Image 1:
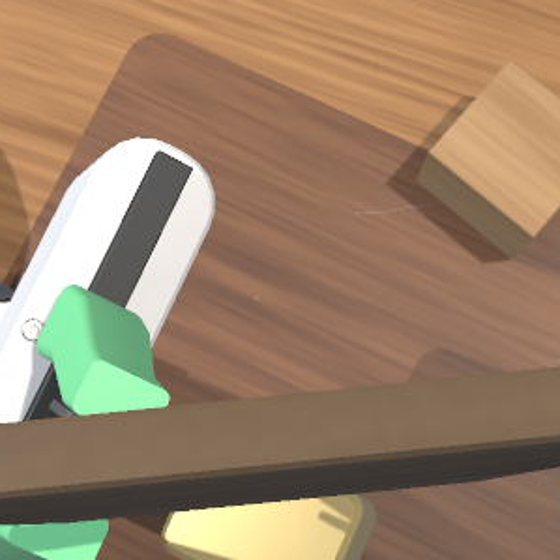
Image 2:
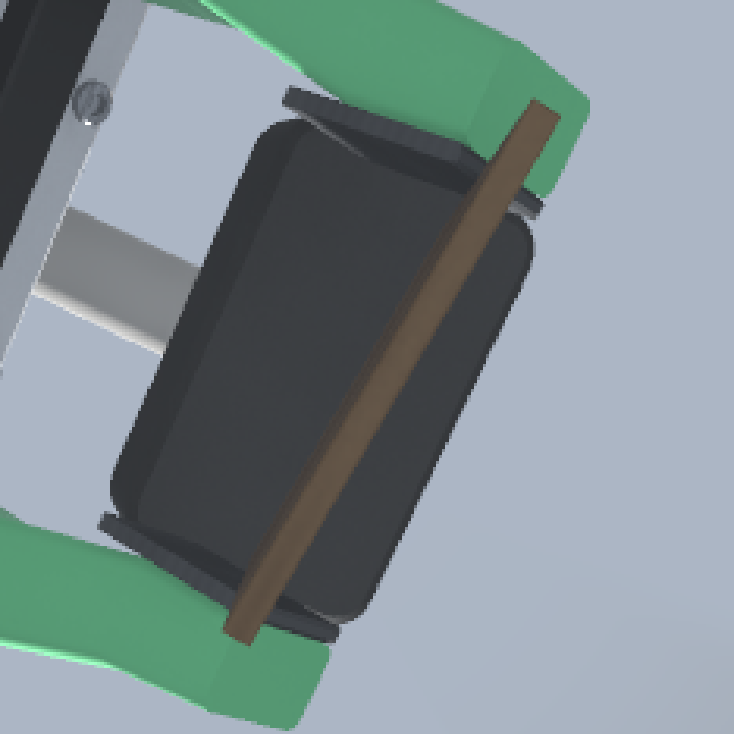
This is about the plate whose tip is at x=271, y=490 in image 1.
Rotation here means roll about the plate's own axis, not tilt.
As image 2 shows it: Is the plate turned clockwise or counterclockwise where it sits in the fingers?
Clockwise

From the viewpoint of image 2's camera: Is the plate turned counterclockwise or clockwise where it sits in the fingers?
Clockwise

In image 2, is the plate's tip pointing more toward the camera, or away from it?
Toward
